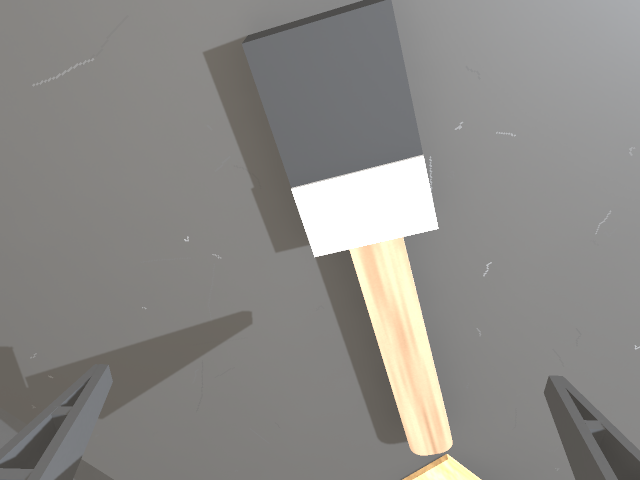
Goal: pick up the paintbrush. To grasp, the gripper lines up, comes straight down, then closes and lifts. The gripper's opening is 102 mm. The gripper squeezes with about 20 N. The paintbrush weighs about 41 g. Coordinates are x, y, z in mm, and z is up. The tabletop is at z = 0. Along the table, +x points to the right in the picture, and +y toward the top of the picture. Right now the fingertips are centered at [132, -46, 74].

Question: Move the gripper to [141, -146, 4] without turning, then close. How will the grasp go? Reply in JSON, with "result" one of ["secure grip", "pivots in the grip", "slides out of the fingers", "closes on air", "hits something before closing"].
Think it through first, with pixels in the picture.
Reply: Open fingertips: [233, 426] and [467, 432]
Their height above the table: 4 mm
Way in: clear.
The fingers overlap it by 8 mm from their tips.
Width at the pads: 17 mm
Once gripped, the pads press on it head-on.
Weight: about 41 g
Center of mass: [375, 239], 102 mm horizontally from the middle of where it's gripped
The pads can hold that.
Answer: {"result": "secure grip"}
